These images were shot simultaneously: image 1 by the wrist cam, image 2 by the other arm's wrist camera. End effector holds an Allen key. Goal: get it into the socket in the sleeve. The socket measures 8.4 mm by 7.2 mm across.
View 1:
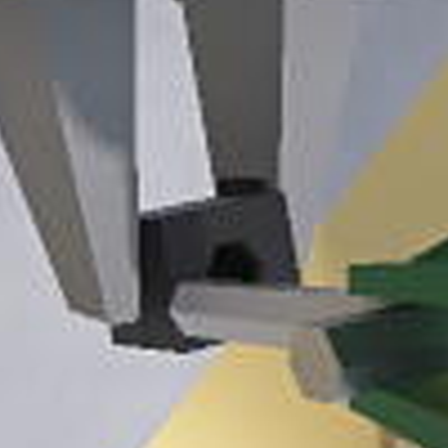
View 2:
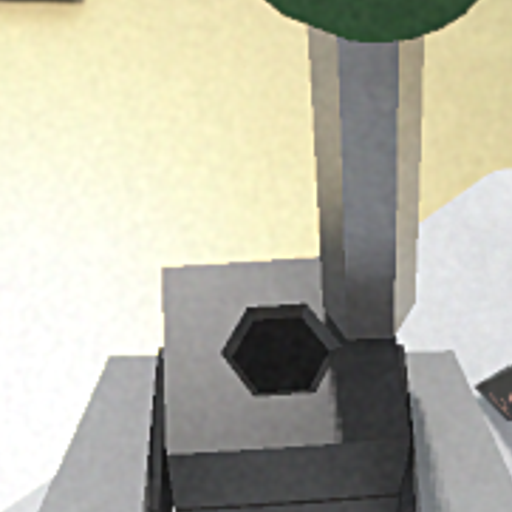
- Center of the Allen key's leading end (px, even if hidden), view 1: (192, 306)
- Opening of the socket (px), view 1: (236, 269)
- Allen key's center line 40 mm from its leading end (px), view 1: (392, 327)
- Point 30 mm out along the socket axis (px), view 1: (369, 269)
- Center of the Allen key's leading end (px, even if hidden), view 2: (368, 308)
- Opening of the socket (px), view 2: (280, 349)
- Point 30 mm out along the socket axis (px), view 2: (280, 112)
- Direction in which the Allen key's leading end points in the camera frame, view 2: [0.11, 0.66, 0.75]
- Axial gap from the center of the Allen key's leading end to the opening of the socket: 0.3 mm
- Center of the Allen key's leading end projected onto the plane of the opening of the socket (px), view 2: (368, 310)
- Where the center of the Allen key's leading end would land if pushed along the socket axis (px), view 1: (191, 306)
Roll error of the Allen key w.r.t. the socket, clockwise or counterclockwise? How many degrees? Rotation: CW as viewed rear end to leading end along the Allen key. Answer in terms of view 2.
Clockwise, 5 deg
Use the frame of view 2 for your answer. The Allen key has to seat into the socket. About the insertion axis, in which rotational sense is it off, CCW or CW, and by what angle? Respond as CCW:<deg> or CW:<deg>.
CW:5
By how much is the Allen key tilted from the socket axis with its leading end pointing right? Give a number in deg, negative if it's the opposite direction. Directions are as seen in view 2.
3
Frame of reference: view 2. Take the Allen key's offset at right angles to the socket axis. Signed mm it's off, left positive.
-7.3 mm
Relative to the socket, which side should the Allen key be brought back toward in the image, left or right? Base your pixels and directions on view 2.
Left
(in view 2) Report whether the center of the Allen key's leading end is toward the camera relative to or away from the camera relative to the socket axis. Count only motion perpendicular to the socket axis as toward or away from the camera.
Away
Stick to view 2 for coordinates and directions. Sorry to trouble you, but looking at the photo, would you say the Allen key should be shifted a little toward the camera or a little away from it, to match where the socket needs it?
toward
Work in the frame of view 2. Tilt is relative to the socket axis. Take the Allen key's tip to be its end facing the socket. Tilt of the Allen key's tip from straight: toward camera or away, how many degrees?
Toward, 2°
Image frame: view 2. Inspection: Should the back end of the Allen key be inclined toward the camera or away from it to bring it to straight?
The back end should be inclined 2° toward the camera.
